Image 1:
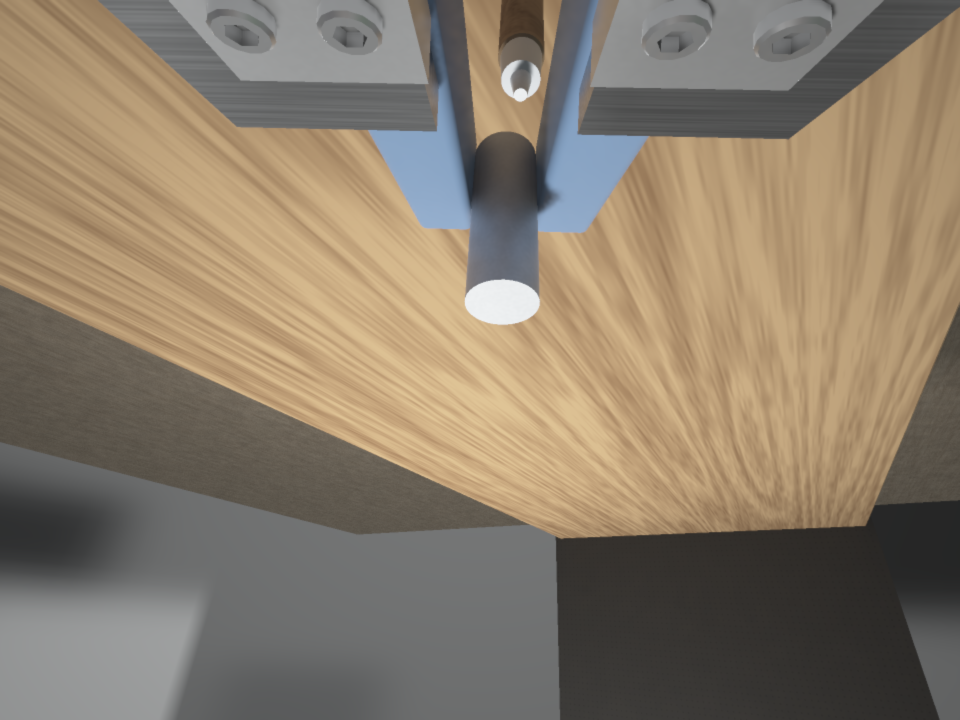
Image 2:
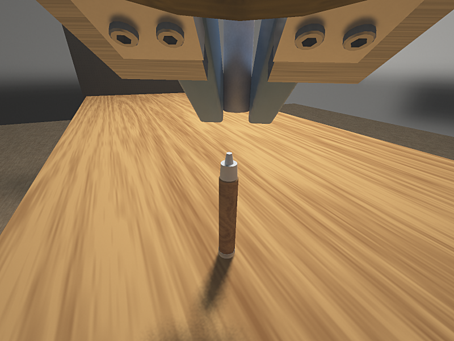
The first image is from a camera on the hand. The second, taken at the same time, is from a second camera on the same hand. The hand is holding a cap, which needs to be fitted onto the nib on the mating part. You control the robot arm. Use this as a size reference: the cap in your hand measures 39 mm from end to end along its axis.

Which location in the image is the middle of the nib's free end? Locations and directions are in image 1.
(520, 95)
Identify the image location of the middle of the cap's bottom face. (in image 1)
(505, 158)
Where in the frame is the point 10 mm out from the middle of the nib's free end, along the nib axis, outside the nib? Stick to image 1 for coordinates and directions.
(520, 120)
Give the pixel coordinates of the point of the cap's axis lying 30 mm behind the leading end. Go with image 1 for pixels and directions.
(503, 263)
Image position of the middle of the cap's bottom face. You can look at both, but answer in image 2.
(236, 110)
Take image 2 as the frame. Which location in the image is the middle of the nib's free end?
(229, 153)
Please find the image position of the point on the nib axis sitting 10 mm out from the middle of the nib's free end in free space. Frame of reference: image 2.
(229, 135)
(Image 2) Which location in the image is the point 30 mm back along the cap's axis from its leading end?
(238, 39)
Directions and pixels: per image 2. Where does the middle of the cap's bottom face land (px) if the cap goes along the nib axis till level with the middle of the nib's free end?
(234, 153)
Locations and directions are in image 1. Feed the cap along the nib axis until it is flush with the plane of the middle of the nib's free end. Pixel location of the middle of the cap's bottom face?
(508, 94)
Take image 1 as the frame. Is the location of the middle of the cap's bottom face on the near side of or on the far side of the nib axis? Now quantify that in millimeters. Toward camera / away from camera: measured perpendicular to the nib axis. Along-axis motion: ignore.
Near side, 0.2 mm
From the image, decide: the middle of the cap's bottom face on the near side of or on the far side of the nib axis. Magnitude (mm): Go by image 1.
Near side, 0.2 mm
